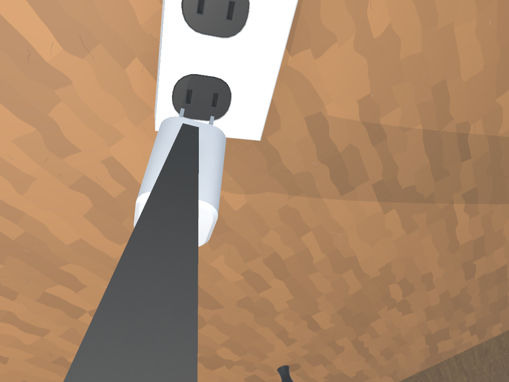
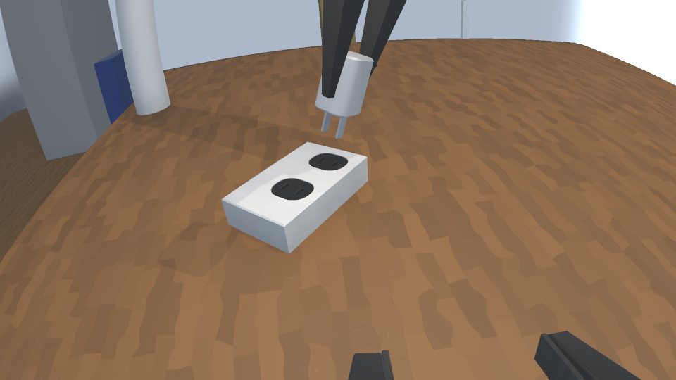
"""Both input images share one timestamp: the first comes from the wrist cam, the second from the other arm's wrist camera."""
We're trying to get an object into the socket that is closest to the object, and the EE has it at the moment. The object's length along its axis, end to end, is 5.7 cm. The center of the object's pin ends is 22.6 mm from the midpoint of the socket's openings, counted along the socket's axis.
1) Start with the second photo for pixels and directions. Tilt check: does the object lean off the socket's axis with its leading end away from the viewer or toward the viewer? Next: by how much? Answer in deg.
toward, 4°
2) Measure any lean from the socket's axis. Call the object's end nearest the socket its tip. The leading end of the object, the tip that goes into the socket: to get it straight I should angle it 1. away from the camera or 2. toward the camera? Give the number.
1
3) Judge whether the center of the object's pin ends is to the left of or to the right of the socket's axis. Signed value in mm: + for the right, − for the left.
4
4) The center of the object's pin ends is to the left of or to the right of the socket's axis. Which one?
right
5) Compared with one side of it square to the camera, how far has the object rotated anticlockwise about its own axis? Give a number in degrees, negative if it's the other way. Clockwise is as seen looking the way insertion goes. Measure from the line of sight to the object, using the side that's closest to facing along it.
-33
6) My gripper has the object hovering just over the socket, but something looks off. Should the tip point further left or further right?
Further right.
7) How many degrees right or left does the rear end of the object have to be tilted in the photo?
17° left.
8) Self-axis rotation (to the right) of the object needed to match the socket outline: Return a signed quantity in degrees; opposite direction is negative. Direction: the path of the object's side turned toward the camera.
3
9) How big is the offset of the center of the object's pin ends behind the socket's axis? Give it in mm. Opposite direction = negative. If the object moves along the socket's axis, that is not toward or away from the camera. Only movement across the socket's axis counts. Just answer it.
-4
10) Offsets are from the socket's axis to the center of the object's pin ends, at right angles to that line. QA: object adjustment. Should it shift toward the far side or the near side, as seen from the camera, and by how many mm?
Far side, 4 mm
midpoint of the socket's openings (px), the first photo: x=202, y=98
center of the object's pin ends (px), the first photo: x=196, y=117
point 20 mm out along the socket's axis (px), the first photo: x=207, y=117
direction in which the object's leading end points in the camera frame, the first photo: [0.02, -0.75, 0.67]
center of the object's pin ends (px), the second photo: x=331, y=134
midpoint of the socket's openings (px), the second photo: x=328, y=161
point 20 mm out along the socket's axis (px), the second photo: x=325, y=136
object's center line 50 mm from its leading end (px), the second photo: x=348, y=64
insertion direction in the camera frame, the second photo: [0.07, 0.83, 0.55]
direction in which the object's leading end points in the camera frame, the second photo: [-0.23, 0.85, 0.47]
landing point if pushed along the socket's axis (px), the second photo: x=333, y=163
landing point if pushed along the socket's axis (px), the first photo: x=191, y=96
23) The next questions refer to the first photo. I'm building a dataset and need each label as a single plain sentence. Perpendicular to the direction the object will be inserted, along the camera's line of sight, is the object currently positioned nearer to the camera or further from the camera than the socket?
It is positioned nearer to the camera.
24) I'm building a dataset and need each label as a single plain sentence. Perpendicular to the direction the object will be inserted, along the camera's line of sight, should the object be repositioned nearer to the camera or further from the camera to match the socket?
It should be repositioned further from the camera.
